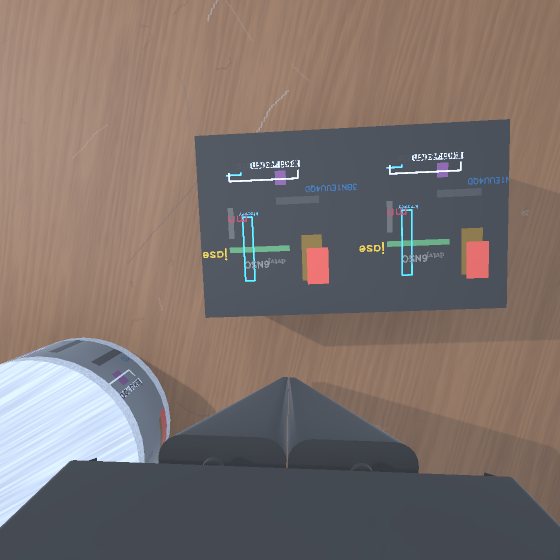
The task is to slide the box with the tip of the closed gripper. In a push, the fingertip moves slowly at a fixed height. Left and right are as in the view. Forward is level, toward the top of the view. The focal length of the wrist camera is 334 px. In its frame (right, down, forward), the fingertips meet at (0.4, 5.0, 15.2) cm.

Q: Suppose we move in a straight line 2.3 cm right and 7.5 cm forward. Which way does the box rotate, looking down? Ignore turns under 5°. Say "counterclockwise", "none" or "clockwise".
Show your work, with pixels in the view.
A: The push goes from (288, 389) to (342, 222).
In the view, it goes mostly up.
The center of mass is at (341, 227).
The push's line passes through the center of mass.
Pushing up, through the center of mass, slides it with almost no turn.
Answer: none

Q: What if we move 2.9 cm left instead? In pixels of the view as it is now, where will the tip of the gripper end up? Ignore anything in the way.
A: (225, 388)

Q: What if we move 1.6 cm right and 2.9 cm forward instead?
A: (325, 327)

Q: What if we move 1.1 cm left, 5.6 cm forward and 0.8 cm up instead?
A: (262, 267)
